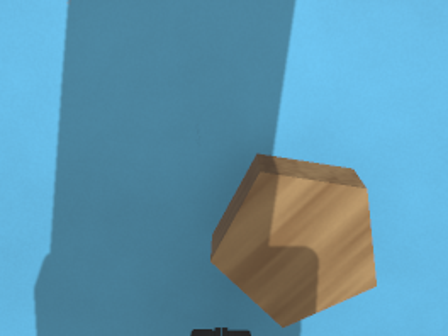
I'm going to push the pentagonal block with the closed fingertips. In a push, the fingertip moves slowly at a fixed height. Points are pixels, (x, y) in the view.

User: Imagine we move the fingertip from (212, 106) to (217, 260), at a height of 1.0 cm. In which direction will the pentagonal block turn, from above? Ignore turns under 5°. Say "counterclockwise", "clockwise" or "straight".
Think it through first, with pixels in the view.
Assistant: In the view, it goes mostly down.
The center of mass is at (295, 235).
The push's line passes left of the center of mass.
Pushing down, left of the center of mass, turns it counterclockwise.
Answer: counterclockwise
